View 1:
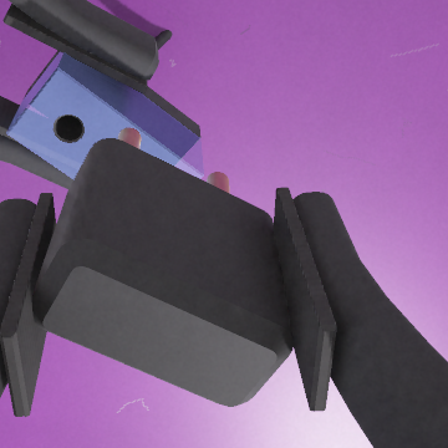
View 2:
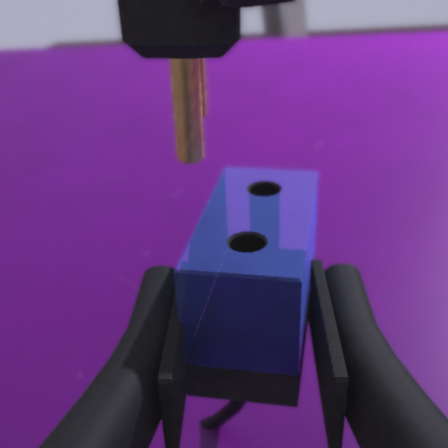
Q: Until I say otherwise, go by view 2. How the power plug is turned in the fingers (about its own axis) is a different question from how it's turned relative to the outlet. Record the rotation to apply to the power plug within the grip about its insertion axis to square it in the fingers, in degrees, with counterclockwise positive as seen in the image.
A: +29°

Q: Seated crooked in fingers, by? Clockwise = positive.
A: +29°

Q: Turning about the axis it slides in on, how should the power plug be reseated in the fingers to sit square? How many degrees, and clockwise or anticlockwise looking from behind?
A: 29 degrees anticlockwise

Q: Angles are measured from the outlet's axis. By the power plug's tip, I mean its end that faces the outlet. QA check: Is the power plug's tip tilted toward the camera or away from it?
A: The tip is tilted 2° away from the camera.

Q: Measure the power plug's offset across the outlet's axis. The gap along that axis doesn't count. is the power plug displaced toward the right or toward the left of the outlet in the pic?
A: toward the left

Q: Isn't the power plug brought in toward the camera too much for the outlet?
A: No

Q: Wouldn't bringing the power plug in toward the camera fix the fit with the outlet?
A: Yes

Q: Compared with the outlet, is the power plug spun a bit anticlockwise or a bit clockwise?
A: anticlockwise

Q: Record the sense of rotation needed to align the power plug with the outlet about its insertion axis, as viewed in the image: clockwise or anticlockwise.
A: clockwise
